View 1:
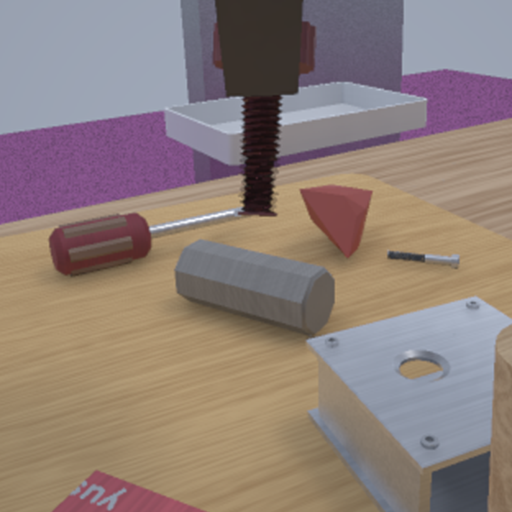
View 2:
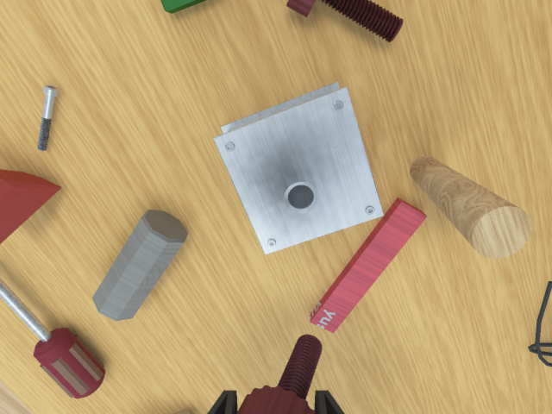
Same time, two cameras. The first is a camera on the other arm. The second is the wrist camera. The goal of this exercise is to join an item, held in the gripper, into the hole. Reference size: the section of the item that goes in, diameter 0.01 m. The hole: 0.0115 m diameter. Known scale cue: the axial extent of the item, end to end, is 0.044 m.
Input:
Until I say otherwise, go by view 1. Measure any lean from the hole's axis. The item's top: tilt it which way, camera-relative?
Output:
Toward the camera.

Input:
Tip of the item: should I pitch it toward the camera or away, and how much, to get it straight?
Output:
Away, 19°

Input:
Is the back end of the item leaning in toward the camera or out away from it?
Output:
away

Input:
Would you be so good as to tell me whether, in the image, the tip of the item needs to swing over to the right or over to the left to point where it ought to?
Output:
It needs to swing 3° over to the right.

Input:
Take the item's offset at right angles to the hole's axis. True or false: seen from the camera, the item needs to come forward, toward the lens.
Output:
False

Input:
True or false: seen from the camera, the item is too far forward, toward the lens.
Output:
True

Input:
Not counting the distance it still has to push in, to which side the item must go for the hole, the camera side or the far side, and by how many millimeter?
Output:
To the far side, 7 mm.

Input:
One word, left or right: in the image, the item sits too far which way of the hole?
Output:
left
